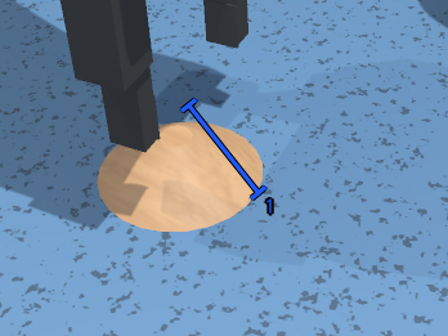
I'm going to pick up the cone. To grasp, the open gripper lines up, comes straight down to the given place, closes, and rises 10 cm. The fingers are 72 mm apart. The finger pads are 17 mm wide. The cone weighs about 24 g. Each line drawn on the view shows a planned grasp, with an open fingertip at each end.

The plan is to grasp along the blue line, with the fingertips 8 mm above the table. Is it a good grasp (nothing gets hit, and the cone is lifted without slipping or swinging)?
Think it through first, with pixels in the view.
Open fingertips: [188, 105] and [258, 192]
Way in: clear.
The fingers overlap it by 10 mm from their tips.
They meet a corner or a slope.
That's too steep for friction to hold.
Answer: No.
